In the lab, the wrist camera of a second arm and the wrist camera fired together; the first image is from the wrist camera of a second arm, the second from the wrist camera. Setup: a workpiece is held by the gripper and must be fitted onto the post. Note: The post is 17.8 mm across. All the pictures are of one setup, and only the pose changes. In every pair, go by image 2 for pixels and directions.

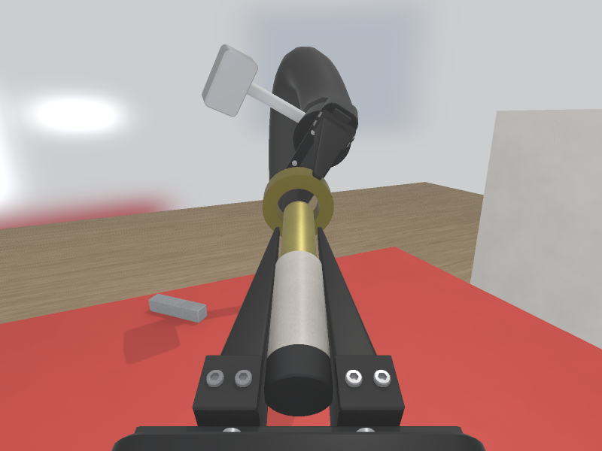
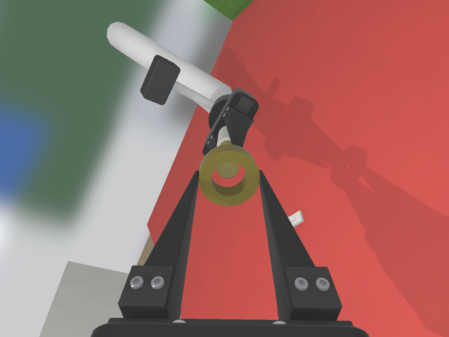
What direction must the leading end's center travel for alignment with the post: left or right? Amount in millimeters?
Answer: left, 0.2 mm
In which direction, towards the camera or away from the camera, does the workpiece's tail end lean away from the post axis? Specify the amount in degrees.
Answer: away, 0.4 degrees
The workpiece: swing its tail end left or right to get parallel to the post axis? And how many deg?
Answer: left, 5.1 degrees
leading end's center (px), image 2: (227, 171)
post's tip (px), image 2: (227, 169)
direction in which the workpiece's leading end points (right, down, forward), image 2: [-0.07, -0.38, 0.92]

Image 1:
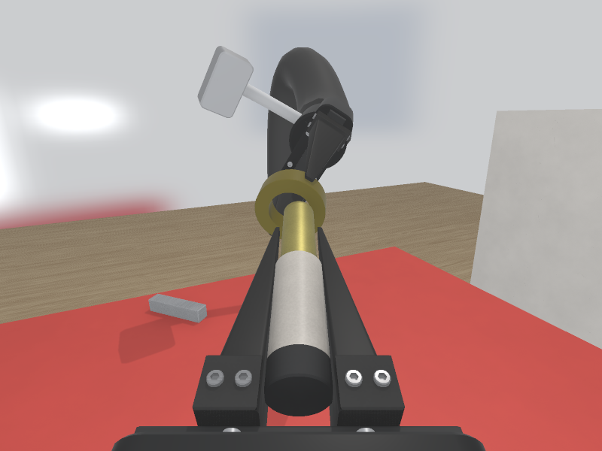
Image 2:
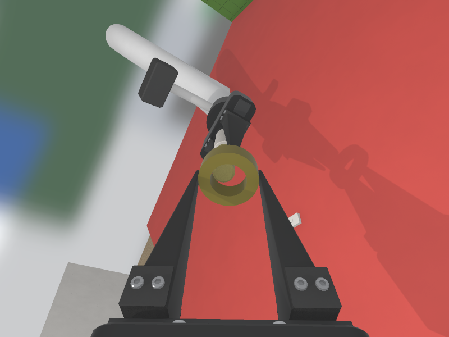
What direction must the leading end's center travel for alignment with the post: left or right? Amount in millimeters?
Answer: left, 4.4 mm
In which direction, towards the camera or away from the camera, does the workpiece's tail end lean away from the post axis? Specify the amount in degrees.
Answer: away, 5.1 degrees
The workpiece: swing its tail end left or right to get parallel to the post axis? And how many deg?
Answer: right, 3.1 degrees
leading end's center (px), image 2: (229, 171)
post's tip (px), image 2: (223, 173)
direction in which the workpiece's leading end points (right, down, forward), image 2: [0.08, -0.46, 0.89]

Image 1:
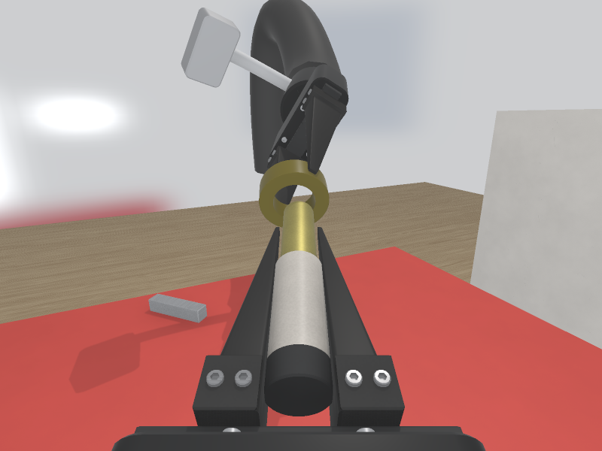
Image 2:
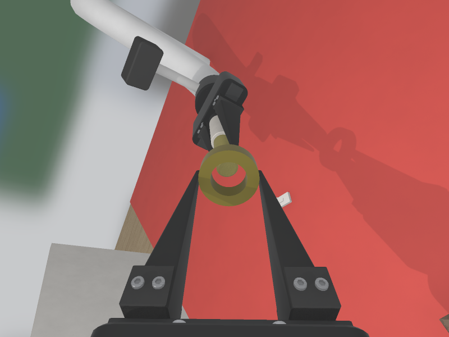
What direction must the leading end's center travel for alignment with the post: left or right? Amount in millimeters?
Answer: left, 0.5 mm
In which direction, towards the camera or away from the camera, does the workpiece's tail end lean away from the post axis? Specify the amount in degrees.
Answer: towards, 8.2 degrees
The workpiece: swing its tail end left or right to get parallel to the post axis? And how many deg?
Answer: right, 4.3 degrees
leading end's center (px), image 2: (228, 171)
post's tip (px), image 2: (227, 168)
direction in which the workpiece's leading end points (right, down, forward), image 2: [0.02, -0.38, 0.93]

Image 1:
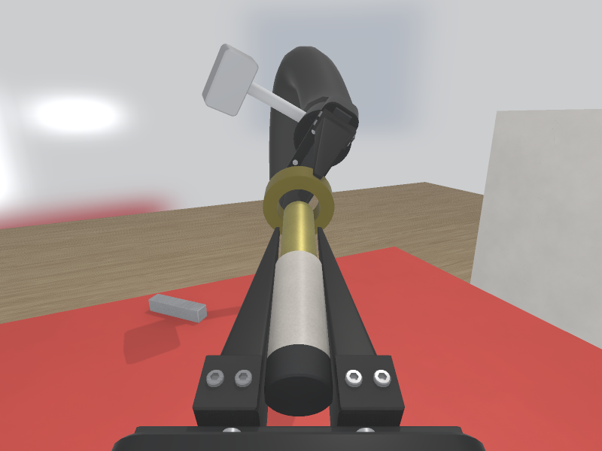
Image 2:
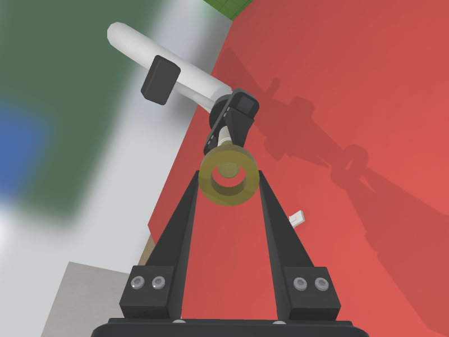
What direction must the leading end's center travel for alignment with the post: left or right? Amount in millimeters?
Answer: 0.0 mm
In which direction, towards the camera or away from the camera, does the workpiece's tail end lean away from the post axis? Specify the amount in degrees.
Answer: 0.0 degrees
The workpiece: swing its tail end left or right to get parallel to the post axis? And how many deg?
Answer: 0.0 degrees
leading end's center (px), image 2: (228, 171)
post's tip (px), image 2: (228, 169)
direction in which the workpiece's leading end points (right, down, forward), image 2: [0.02, -0.38, 0.93]
